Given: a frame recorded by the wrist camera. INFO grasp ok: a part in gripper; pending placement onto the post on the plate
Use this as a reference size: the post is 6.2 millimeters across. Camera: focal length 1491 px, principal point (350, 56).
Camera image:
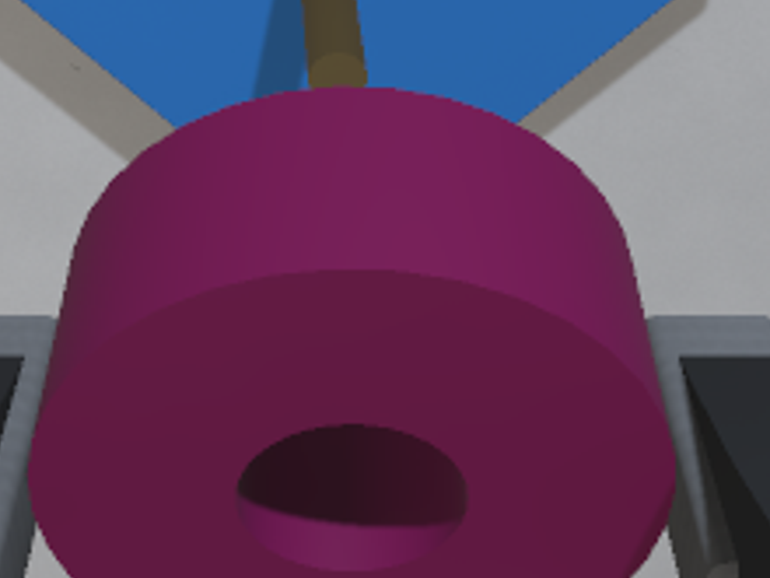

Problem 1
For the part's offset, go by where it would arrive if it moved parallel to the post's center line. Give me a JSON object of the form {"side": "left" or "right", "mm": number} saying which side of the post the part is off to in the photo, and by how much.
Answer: {"side": "left", "mm": 1.0}
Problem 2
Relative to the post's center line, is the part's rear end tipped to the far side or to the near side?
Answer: Far side
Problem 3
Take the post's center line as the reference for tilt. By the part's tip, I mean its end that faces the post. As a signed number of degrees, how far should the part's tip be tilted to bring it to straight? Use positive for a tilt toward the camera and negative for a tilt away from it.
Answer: -7°
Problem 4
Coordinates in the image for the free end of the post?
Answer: (337, 79)
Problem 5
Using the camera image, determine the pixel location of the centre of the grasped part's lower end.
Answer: (351, 307)
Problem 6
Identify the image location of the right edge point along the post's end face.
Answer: (367, 75)
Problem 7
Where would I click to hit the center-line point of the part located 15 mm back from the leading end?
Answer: (351, 455)
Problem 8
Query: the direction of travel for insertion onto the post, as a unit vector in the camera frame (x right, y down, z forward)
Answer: [-0.06, -0.48, 0.87]
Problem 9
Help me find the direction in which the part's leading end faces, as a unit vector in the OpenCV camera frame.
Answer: [0.00, -0.59, 0.81]
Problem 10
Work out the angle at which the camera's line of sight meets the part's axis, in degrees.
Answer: 46°
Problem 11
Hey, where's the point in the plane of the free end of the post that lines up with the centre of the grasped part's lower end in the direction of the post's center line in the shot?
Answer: (328, 79)
